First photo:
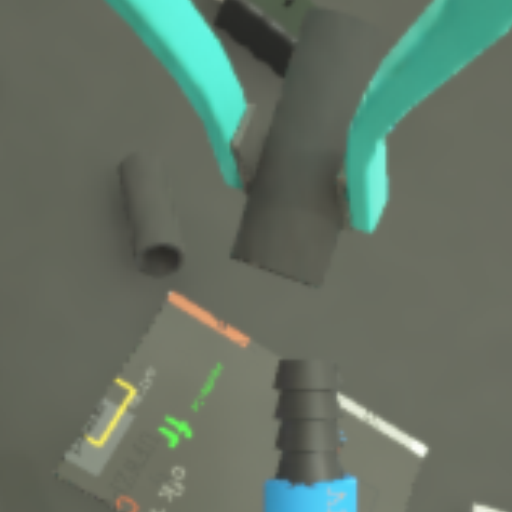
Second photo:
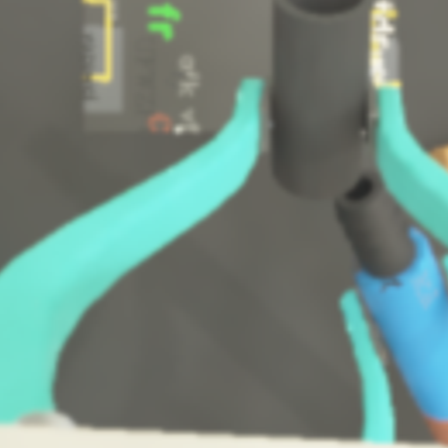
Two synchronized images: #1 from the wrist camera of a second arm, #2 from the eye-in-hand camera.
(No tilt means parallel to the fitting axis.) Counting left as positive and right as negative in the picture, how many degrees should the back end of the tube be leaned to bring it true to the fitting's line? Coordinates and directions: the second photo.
20°

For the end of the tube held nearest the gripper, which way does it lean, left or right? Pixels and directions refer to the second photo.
right

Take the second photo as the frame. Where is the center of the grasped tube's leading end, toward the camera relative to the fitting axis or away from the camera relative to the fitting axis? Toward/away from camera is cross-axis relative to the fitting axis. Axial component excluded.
toward

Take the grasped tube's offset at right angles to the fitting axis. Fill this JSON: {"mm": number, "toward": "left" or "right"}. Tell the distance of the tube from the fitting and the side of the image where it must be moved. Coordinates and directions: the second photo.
{"mm": 5.0, "toward": "right"}

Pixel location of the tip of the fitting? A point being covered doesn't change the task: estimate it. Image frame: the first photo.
(307, 359)

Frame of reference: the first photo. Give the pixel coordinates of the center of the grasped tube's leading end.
(275, 273)

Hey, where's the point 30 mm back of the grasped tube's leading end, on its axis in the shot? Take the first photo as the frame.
(339, 74)

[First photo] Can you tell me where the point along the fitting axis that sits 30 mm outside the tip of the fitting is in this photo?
(302, 165)

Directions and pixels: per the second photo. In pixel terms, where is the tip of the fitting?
(358, 188)

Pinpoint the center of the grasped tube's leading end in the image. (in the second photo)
(316, 167)

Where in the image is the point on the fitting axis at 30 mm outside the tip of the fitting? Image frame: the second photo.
(303, 67)

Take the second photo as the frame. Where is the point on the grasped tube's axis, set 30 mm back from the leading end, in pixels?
(322, 24)

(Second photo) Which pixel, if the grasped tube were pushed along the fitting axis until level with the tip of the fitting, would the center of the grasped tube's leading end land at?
(340, 217)

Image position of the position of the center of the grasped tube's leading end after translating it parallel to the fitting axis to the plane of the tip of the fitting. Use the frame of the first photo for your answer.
(277, 360)

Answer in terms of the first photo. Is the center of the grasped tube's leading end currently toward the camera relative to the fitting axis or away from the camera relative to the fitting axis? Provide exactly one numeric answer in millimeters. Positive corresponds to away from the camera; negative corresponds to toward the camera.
-4.9

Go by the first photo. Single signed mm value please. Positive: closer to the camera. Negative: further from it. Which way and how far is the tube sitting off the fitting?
4.9

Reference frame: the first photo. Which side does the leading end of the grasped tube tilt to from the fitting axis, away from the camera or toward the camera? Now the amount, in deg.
away, 4°

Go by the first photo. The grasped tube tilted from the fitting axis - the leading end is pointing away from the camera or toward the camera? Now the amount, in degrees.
away, 4°
